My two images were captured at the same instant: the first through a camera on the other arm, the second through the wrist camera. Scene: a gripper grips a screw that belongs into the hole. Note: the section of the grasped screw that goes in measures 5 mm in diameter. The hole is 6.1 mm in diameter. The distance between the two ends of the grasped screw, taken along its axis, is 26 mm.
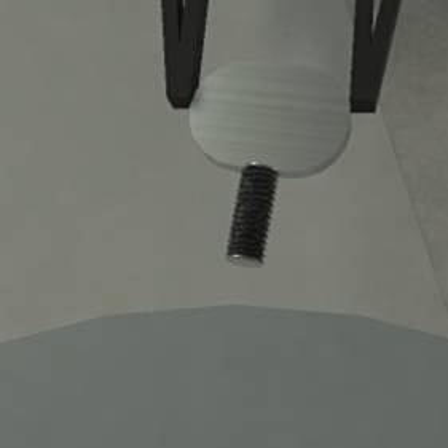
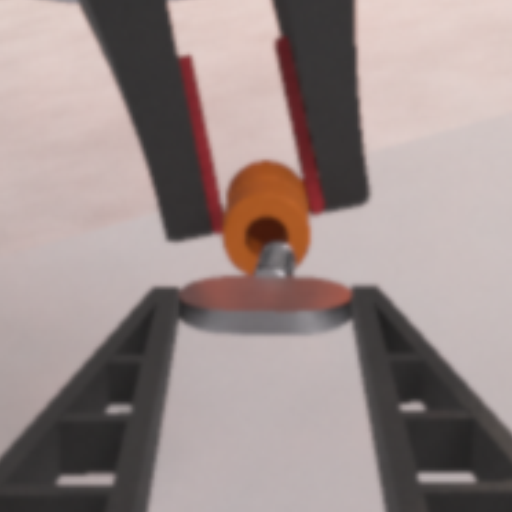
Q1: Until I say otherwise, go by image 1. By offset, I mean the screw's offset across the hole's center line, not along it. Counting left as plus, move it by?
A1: -1.4 mm

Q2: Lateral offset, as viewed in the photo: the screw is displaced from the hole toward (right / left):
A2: Left

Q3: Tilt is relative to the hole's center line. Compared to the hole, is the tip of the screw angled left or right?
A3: Left.
